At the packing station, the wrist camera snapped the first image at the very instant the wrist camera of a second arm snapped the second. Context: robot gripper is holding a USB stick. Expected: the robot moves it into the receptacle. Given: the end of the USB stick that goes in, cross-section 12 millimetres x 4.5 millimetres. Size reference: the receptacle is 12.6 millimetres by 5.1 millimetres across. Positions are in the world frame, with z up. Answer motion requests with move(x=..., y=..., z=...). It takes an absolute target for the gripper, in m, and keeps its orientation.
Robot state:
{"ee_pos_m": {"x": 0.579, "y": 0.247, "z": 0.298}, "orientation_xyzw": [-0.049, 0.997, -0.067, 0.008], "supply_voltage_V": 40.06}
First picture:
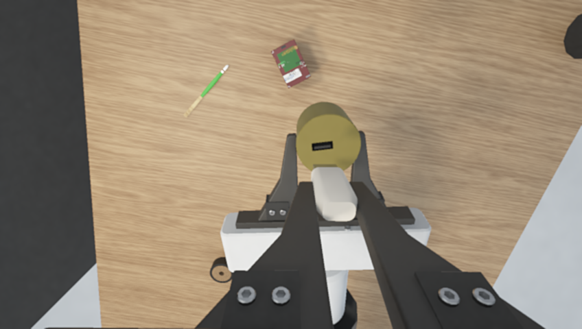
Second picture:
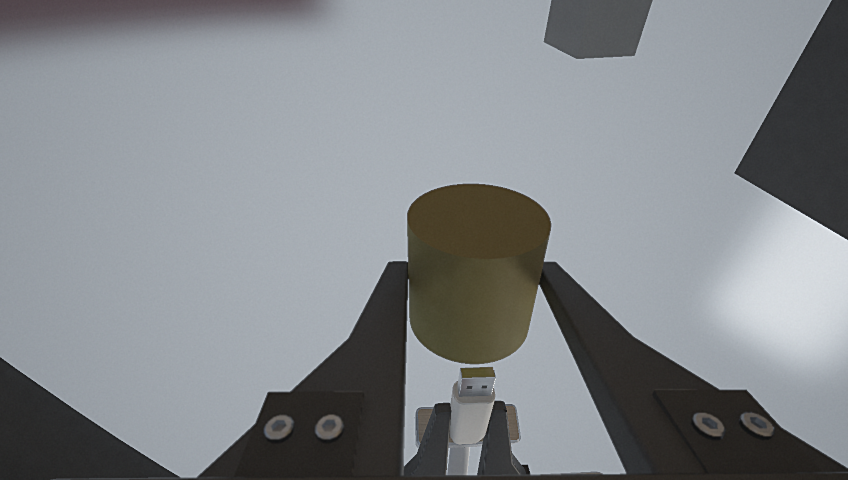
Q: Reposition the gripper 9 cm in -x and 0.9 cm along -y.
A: move(x=0.489, y=0.238, z=0.298)
